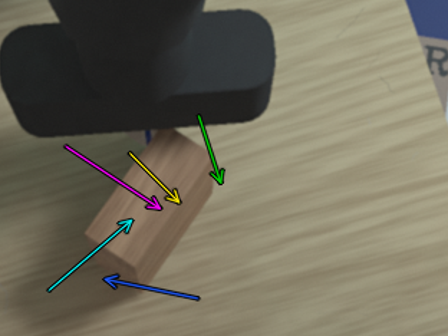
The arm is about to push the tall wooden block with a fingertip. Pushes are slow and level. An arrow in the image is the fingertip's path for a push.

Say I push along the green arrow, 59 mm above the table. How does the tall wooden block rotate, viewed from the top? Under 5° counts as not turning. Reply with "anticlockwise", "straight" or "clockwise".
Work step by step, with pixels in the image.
The push goes from (198, 115) to (220, 182).
In the image, it goes mostly down.
The center of mass is at (152, 211). Projected to the push's height, it's at (150, 199).
The push's line passes right of the center of mass.
Pushing down, right of the center of mass, turns it clockwise.
Answer: clockwise
